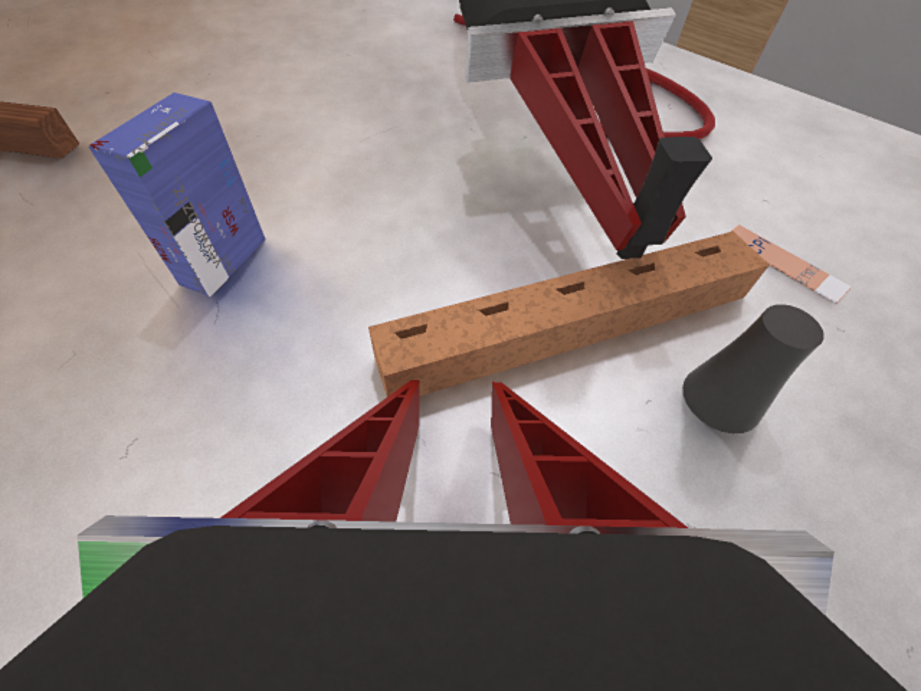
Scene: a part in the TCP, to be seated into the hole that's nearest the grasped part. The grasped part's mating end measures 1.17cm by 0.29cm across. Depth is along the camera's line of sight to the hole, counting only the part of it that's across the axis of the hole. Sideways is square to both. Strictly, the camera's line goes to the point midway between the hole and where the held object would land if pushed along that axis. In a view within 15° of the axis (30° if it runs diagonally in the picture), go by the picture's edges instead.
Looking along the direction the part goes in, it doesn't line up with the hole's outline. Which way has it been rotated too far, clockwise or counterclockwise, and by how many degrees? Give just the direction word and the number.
clockwise 13
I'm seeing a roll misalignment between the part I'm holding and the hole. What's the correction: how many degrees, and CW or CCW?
13° CCW
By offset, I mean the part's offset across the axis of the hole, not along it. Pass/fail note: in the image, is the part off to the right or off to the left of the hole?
Off to the left
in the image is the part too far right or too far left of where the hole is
too far left
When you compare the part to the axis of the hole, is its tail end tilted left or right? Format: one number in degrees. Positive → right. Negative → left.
3
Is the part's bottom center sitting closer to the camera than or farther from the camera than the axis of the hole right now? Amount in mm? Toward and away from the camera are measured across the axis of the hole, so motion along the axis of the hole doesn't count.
farther, 1.5 mm
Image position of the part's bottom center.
[629, 256]
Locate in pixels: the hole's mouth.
[643, 269]
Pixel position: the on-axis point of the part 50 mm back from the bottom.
[685, 149]
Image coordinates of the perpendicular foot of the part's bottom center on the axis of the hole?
[645, 264]
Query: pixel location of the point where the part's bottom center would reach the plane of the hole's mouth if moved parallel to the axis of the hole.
[627, 261]
